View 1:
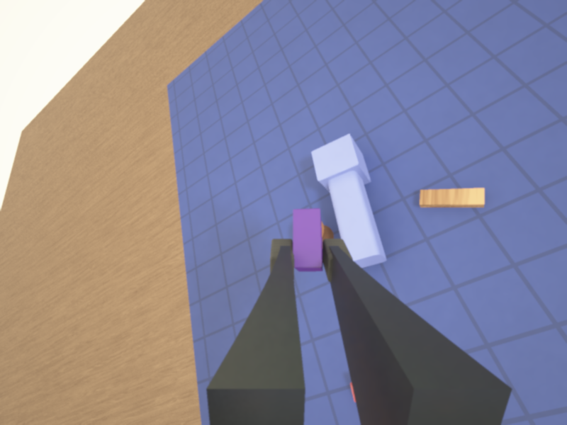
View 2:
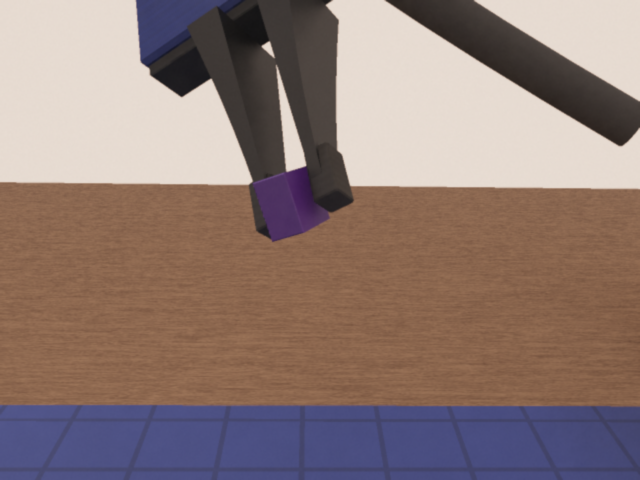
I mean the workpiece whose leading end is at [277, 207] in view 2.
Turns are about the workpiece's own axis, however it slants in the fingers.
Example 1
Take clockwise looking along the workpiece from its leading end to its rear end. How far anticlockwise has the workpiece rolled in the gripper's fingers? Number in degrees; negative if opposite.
-9
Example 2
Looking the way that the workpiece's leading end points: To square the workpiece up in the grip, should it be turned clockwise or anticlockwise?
clockwise
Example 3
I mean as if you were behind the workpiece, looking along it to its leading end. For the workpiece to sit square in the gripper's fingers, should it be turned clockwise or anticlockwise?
clockwise
